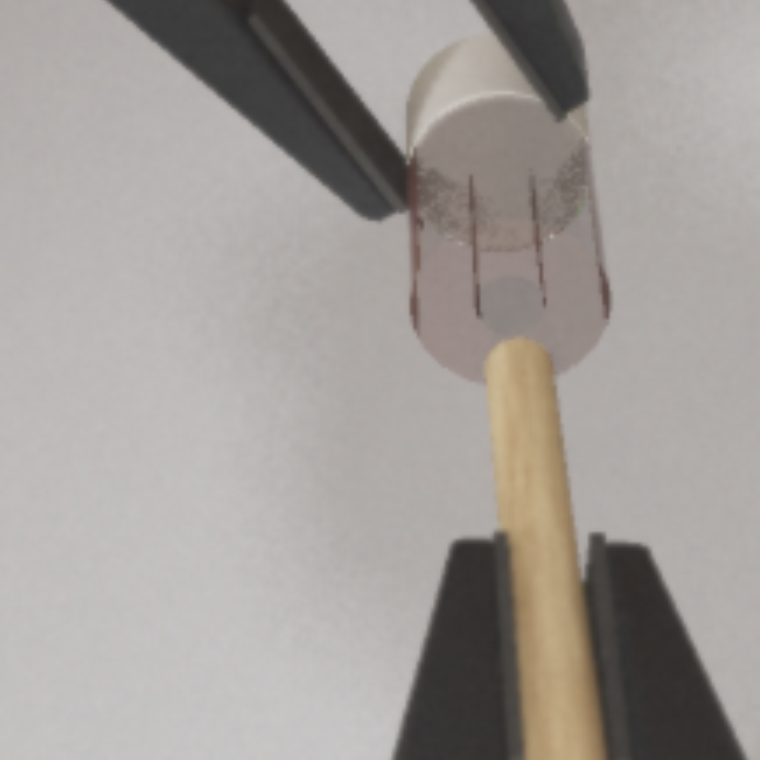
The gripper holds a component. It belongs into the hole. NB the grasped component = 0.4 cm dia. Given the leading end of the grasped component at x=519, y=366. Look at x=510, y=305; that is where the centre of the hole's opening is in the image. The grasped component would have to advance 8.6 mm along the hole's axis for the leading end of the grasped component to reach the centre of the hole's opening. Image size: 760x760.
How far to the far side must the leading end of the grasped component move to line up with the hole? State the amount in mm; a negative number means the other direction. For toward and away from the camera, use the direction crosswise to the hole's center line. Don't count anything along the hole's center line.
1.5
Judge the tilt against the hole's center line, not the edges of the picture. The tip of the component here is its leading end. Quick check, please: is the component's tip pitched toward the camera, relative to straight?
No
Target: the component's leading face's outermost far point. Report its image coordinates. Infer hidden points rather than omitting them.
x=521, y=395
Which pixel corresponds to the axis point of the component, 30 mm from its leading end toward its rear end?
x=552, y=667
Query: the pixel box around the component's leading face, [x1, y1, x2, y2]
[484, 336, 552, 395]
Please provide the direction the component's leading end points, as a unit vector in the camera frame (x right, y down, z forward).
[-0.06, -0.52, 0.85]
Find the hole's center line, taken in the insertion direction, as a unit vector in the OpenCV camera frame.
[-0.05, -0.62, 0.79]
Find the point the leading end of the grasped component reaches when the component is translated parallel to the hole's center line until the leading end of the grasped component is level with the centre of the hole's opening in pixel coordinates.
x=512, y=284
